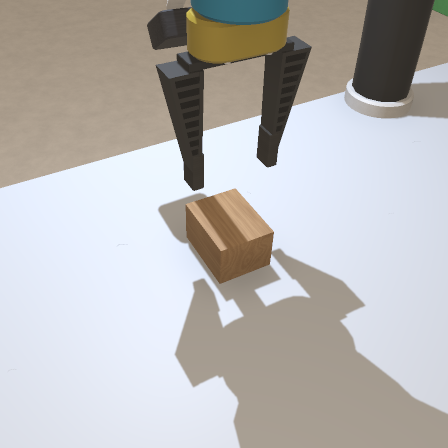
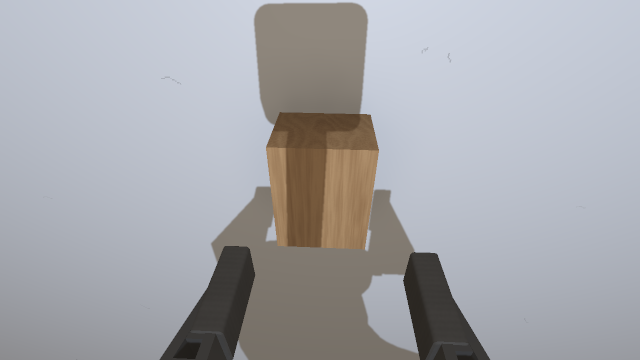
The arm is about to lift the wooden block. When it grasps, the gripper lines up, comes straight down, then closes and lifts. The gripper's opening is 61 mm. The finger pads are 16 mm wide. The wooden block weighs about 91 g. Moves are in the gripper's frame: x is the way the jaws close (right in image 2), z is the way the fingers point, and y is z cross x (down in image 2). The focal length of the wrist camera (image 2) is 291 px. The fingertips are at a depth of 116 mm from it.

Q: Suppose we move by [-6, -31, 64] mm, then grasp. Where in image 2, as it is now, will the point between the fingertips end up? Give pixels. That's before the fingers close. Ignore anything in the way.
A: [321, 122]

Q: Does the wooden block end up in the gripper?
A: Yes

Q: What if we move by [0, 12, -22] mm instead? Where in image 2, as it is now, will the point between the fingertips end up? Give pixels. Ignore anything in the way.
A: [327, 335]

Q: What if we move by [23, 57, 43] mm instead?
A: [365, 267]

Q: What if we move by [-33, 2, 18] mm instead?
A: [257, 231]

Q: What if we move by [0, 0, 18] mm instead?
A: [329, 232]
